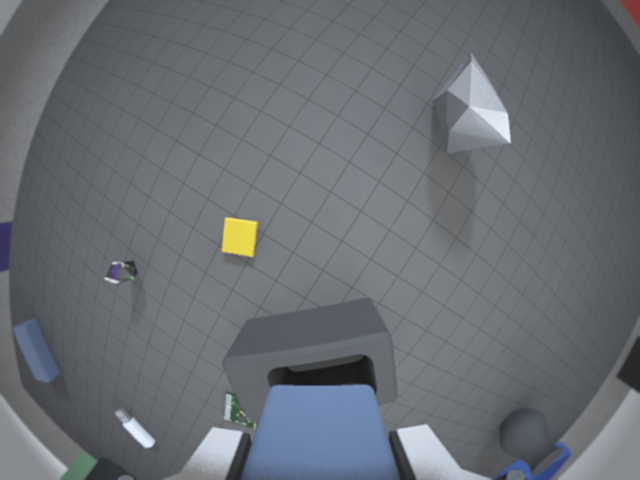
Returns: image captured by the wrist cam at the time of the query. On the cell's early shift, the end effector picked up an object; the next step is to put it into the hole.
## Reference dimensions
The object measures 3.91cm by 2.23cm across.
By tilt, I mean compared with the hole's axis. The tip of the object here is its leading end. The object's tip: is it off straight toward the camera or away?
Away, by 5°.
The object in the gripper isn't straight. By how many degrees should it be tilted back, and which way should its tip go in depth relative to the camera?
5°, tip toward the camera
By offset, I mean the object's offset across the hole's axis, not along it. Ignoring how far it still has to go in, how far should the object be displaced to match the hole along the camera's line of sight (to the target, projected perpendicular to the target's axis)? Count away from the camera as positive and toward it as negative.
-4 mm
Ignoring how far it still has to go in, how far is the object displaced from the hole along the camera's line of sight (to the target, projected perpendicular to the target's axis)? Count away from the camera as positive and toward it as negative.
+4 mm
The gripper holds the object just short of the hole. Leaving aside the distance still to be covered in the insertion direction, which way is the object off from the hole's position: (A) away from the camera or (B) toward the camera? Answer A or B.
A
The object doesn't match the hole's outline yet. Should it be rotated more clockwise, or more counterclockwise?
It should be rotated more counterclockwise.
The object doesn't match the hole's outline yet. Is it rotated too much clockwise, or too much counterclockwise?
It's rotated too much clockwise.
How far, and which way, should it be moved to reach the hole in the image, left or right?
1 mm right
